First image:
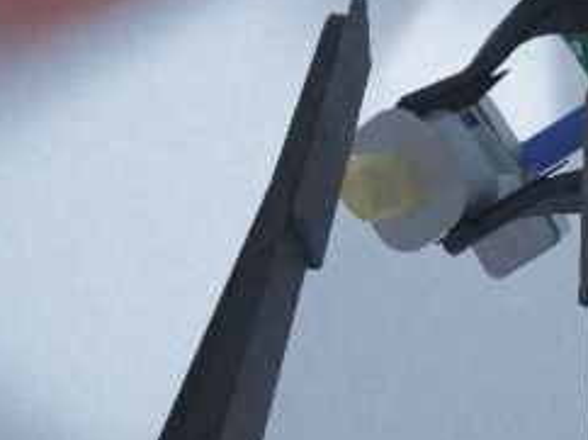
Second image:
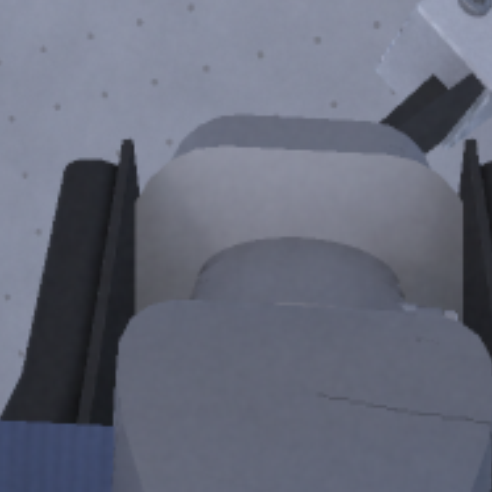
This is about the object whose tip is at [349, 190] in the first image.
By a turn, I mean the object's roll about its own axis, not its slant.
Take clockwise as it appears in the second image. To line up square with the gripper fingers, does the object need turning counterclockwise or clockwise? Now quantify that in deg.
Counterclockwise, 3°

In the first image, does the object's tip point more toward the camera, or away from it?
Toward

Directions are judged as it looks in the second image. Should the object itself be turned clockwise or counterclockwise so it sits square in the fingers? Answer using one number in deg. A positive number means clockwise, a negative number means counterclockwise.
-3

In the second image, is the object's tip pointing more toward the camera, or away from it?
Away
